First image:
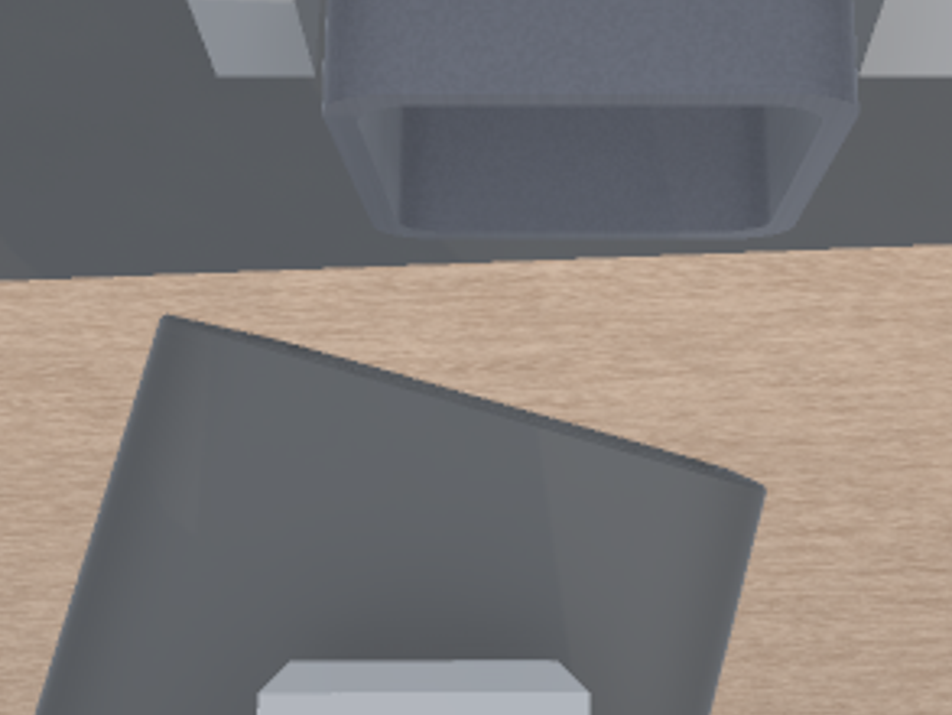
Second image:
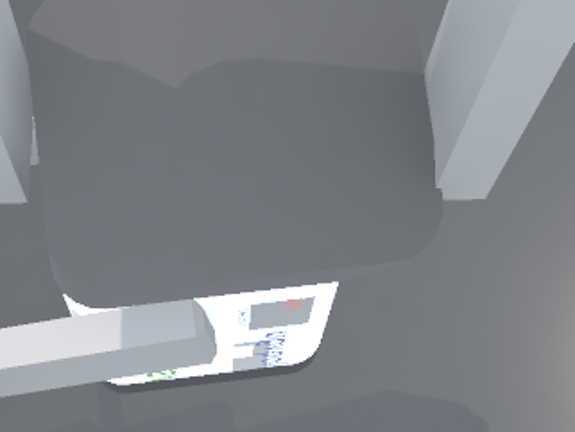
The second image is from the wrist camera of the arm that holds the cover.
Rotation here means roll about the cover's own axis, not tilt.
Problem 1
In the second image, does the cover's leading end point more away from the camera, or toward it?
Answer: away

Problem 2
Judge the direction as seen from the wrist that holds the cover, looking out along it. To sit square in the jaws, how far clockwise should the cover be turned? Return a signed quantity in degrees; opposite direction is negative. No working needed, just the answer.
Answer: +6.8

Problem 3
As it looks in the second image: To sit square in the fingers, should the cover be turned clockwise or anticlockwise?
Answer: clockwise
